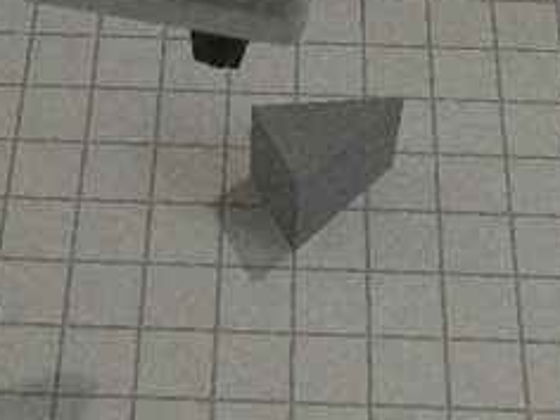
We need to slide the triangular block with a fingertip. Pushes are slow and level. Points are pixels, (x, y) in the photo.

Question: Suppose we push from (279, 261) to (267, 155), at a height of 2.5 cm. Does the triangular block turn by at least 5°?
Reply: Yes.
